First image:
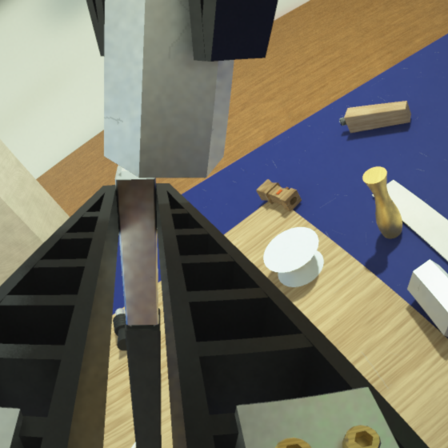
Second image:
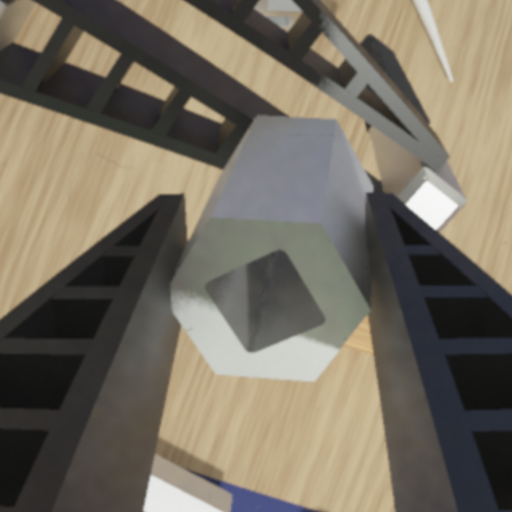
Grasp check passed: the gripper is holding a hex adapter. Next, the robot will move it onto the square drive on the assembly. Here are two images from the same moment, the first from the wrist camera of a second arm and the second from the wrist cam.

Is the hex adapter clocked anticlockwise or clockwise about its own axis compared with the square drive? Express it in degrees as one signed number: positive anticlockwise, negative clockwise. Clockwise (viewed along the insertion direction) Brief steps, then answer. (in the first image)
Across its leading end, its midline runs from (118, 147) to (215, 167)
Matched to the square drive, that would run from (112, 154) to (216, 159)
So it's rolled about 24° clockwise
Answer: -24

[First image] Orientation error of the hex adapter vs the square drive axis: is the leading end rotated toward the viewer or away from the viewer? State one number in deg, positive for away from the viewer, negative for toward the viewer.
2

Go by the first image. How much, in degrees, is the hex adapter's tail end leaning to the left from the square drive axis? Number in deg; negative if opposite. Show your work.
Leading end at (164, 156)
30 mm back along its center line: (172, 32)
If it were straight, that would be at (162, 31)
The difference has a component of 9.6 px to the right
At about 4.54 px/mm, that's 9.6 / 4.54 = 2.1 mm
Its tail end leans asin(2.1 / 30) = 4° that way, so its leading end points to the left
Answer: -4

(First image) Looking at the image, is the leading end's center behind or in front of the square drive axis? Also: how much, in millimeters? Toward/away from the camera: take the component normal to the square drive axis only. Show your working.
The first image: leading end at (164, 156), square drive at (135, 166)
The second image: leading end at (295, 180), square drive at (428, 208)
Let g be the gap along the axis, d the offset away from the first image's camera, and s the offset to the right in the first image
s ≈ 8.2 mm
In the first image it looks 1.9 mm out along the axis: 0.94 g + 0.35 d - 0.01 s = 1.9
In the second image it looks -13.6 mm out along the axis: 0.39 g + 0.78 d + 0.48 s = -13.6
Solving: g = 12.9 mm, d = -28.9 mm
Answer: 28.9 mm in front
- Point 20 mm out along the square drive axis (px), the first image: (132, 104)
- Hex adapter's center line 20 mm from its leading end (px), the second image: (284, 224)
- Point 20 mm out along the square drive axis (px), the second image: (442, 247)
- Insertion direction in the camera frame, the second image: [0.04, -0.45, 0.89]
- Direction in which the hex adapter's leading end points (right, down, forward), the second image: [0.11, -0.48, 0.87]
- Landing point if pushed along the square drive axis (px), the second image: (296, 159)
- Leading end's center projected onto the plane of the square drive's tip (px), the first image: (165, 204)

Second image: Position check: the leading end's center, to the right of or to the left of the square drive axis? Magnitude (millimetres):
25.4 mm left

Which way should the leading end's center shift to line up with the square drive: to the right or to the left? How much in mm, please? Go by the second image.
25.4 mm right
